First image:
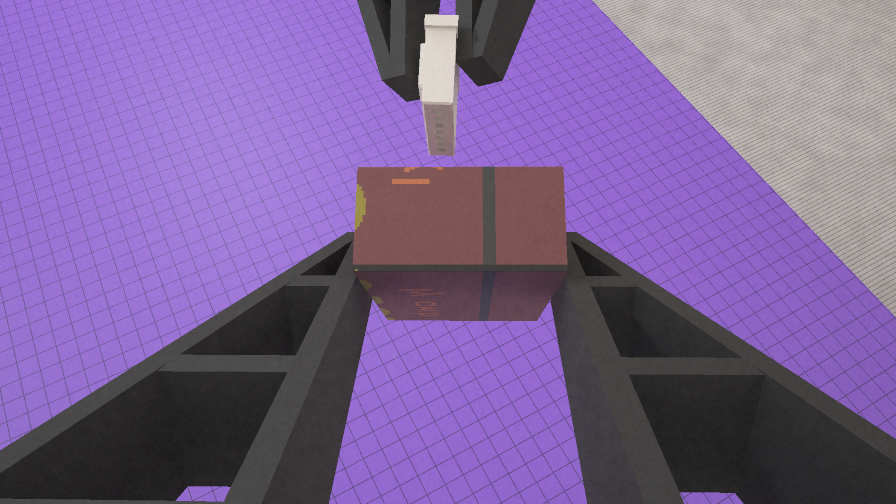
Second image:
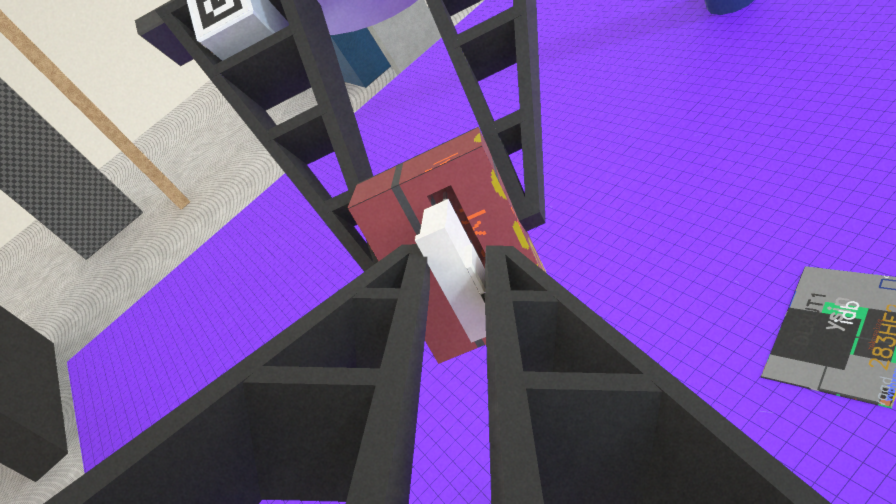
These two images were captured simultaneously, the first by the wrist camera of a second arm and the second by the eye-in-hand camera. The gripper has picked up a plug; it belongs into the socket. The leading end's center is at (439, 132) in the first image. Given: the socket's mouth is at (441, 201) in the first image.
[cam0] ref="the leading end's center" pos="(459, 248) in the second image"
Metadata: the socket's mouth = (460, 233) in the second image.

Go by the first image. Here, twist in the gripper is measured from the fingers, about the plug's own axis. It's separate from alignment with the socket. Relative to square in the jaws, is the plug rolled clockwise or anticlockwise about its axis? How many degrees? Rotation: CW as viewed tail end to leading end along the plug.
26° anticlockwise

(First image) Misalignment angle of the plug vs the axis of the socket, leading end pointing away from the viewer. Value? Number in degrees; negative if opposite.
0

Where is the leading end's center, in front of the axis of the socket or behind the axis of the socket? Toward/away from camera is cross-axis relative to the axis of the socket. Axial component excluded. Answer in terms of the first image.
In front

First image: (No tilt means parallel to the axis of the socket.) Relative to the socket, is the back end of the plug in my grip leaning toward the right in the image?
Yes

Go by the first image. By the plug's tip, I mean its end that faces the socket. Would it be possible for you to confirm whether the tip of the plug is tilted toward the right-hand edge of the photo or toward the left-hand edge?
It is tilted toward the left-hand edge.
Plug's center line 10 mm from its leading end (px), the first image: (442, 80)
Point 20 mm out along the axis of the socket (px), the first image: (442, 96)
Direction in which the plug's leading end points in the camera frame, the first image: [-0.04, 0.96, -0.26]
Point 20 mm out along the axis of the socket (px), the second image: (462, 275)
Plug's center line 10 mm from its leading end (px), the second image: (459, 272)
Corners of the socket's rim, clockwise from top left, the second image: (426, 196), (450, 184), (492, 268), (469, 278)
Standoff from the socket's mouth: 12.2 mm
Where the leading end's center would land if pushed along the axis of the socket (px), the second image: (458, 225)
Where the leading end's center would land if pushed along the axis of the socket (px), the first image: (438, 198)
